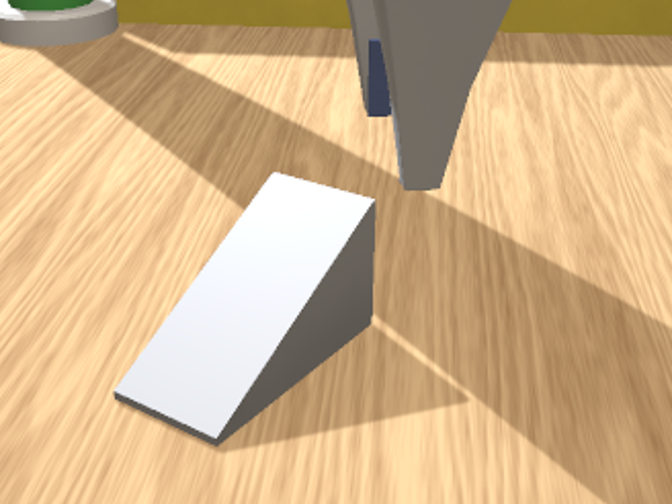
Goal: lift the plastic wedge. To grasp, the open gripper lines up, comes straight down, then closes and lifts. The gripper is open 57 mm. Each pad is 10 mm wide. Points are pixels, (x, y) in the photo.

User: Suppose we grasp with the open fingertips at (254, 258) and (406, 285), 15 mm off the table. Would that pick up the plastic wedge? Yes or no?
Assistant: Yes
